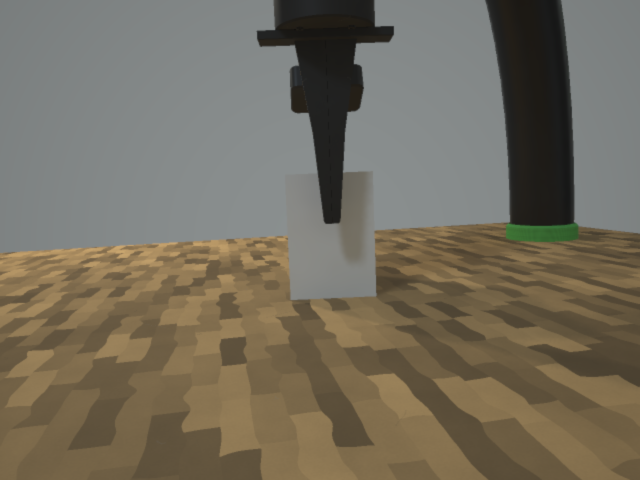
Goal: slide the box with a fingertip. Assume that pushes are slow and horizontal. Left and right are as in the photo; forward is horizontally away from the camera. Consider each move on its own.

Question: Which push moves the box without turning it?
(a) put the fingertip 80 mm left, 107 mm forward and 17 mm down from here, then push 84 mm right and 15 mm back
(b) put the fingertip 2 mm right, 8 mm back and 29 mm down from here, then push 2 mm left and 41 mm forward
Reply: (b)
